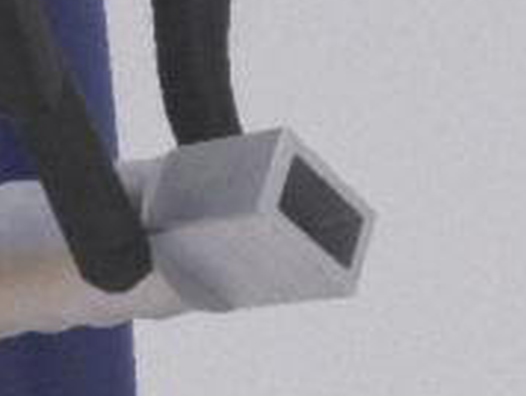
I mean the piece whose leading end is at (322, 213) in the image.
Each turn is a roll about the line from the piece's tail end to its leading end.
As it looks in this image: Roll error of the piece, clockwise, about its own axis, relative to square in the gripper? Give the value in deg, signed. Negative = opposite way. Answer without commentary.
30.3
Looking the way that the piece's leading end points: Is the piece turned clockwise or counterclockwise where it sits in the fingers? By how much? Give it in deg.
Counterclockwise, 30.3°
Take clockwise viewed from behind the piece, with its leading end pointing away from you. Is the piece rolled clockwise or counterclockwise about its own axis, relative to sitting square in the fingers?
Counterclockwise
